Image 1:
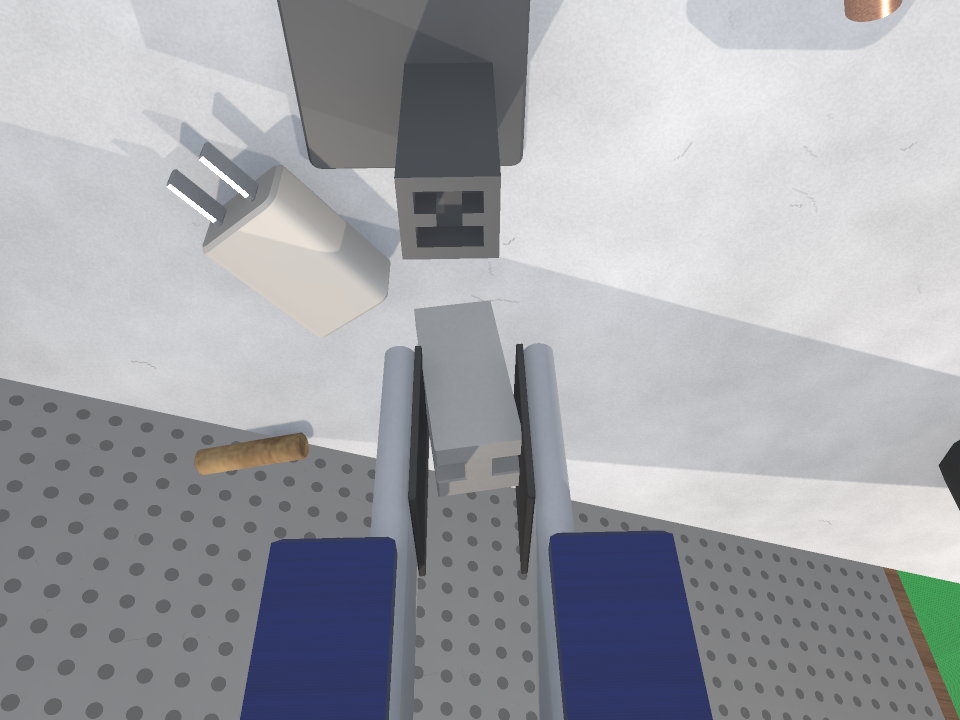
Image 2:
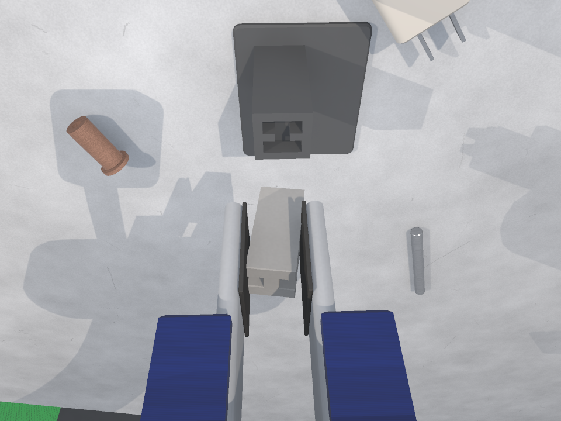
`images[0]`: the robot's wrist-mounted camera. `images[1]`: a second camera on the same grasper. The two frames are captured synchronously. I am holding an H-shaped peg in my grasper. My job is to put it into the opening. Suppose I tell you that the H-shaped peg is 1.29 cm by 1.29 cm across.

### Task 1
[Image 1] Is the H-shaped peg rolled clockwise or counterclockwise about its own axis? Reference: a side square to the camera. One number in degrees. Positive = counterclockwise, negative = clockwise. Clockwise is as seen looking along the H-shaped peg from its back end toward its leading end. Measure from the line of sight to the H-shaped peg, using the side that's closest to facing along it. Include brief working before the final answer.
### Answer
Across its leading end, its midline runs from (416, 334) to (489, 325)
Square to the camera, that would run from (416, 336) to (489, 323)
So it's rolled about 6° clockwise
Final answer: -6
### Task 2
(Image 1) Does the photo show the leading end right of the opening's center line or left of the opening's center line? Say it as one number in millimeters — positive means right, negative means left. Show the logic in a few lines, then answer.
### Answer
Leading end at (453, 330), opening at (449, 220)
Gap along the axis ≈ 30.8 mm
Pushed straight in, it lands at (453, 219)
Its miss has a component of 3.9 px right
Scale that way ≈ 4.97 px/mm
Offset = 3.9 / 4.97 = 0.8 mm
Final answer: 0.8
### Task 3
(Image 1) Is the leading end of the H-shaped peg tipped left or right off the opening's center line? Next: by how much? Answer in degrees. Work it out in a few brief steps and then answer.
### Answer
Leading end at (453, 330)
20 mm back along its center line: (470, 421)
If it were straight, that would be at (453, 422)
The difference has a component of 17.2 px right
At about 6.4 px/mm, that's 17.2 / 6.4 = 2.7 mm
Its back end leans asin(2.7 / 20) = 8° that way, so its leading end points left
Final answer: Left, 8 degrees
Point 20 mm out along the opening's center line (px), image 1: (449, 288)
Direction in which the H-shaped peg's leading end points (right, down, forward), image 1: [-0.16, -0.74, 0.65]
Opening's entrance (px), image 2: (282, 137)
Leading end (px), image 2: (282, 202)
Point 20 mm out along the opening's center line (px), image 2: (284, 177)
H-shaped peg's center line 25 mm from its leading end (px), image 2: (272, 270)
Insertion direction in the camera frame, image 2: [-0.02, -0.75, 0.66]
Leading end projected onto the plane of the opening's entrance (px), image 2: (280, 137)
